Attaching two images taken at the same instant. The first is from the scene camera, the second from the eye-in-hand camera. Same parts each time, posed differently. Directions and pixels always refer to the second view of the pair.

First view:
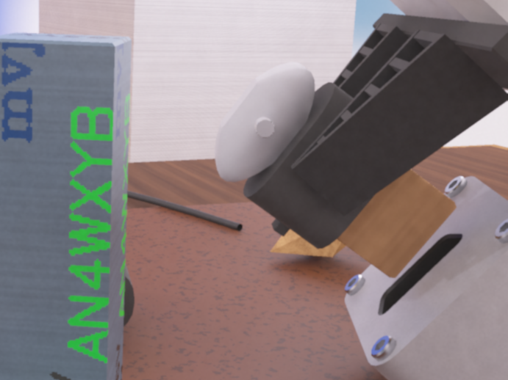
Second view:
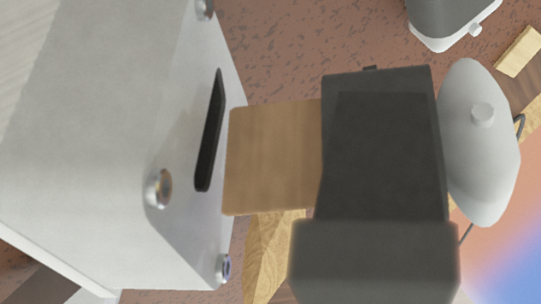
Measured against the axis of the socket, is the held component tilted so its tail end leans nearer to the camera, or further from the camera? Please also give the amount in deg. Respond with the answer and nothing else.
Nearer, 2°
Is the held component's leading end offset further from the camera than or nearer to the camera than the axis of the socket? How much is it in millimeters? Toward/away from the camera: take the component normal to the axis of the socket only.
Nearer, 1.7 mm
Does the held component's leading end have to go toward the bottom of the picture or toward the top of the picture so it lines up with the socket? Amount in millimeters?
Up, 7.0 mm
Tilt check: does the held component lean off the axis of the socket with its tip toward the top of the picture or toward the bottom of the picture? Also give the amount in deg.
Down, 7°

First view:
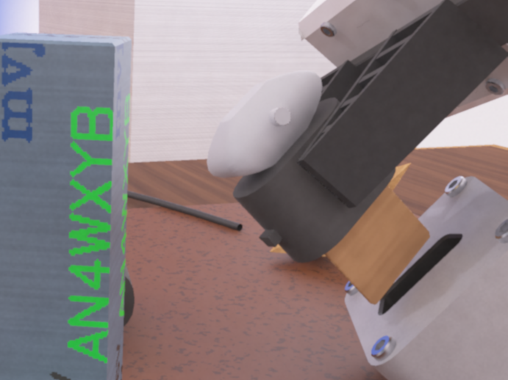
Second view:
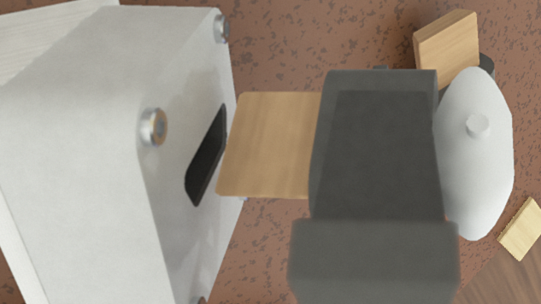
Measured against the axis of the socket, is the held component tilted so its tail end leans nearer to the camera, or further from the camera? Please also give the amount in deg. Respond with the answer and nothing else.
Nearer, 7°
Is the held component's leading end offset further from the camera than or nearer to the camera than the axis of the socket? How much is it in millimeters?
Further, 2.7 mm
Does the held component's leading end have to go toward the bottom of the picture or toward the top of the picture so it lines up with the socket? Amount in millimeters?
Down, 1.9 mm
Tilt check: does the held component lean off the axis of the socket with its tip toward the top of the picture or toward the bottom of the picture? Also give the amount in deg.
Down, 1°

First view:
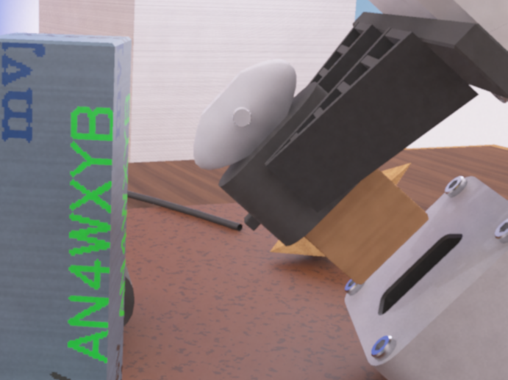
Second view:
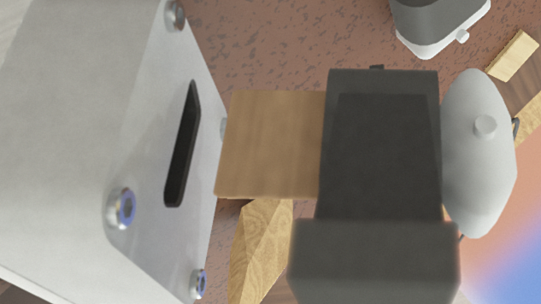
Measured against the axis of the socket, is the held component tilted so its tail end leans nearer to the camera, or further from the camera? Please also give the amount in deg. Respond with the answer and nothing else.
0°
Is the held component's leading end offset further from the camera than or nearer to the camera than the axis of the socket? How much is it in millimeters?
0.0 mm
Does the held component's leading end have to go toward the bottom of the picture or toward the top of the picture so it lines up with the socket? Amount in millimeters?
0.0 mm
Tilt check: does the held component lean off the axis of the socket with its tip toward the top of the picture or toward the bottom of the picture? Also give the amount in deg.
0°

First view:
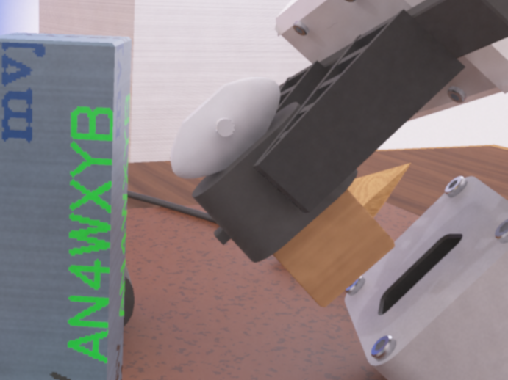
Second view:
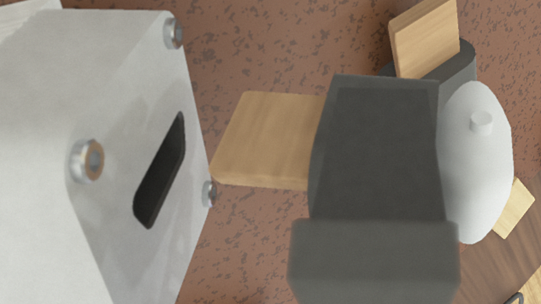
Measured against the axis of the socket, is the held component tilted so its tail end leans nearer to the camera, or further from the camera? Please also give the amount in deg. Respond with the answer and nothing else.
Nearer, 4°
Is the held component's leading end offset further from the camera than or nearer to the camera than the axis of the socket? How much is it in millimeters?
Further, 8.9 mm
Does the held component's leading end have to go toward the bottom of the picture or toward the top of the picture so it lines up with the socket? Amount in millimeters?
Down, 7.1 mm
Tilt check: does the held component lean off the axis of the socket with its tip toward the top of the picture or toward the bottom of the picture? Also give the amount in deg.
Up, 4°
